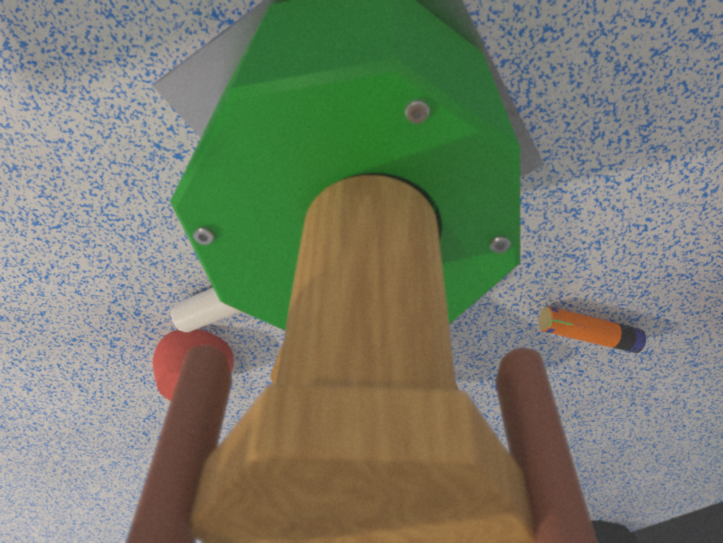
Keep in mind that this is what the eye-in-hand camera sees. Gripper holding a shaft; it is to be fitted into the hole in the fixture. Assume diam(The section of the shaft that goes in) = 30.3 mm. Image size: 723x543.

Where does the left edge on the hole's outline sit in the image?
[307, 230]

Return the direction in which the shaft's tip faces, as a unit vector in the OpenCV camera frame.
[0.02, -0.67, 0.75]

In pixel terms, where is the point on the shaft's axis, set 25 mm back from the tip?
[368, 311]

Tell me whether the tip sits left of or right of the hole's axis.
Left

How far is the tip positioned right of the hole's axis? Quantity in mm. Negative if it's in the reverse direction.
-0.9

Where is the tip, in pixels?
[370, 232]

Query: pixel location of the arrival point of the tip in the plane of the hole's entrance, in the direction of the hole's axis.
[370, 229]

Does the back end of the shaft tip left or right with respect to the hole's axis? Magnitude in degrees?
1° left

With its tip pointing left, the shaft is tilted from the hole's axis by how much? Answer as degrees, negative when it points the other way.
-1

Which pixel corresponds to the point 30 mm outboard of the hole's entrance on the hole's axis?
[374, 327]

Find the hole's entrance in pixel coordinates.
[374, 230]

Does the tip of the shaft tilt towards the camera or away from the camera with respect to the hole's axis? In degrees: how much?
0°

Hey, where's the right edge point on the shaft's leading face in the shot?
[436, 233]

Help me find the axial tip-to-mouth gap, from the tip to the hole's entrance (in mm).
1.2
